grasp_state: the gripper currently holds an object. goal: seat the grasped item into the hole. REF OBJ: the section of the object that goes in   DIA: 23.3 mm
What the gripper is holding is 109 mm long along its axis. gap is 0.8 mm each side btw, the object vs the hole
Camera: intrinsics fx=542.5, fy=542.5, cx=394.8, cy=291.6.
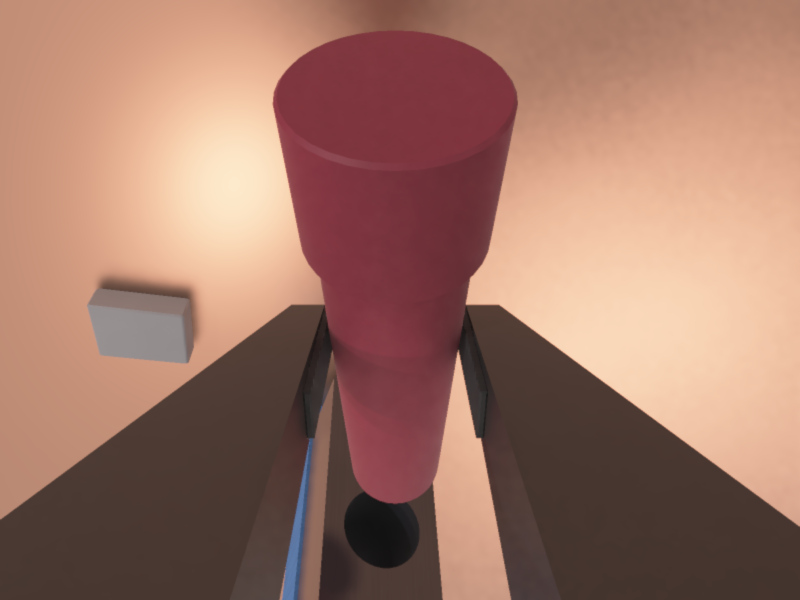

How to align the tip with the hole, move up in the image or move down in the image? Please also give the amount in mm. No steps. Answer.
down, 1.4 mm

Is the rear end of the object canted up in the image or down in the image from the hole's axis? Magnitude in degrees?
down, 10°

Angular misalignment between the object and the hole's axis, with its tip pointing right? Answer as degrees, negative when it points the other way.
18

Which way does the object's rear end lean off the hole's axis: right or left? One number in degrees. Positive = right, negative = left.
-18

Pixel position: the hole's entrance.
(382, 526)

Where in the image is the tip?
(395, 459)

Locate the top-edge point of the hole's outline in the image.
(383, 489)

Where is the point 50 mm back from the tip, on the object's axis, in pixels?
(395, 363)

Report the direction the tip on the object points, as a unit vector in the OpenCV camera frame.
[0.00, 0.62, 0.79]

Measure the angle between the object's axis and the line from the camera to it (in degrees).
21°

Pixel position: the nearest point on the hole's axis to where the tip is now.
(422, 468)

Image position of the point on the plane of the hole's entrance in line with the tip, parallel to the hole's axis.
(358, 518)
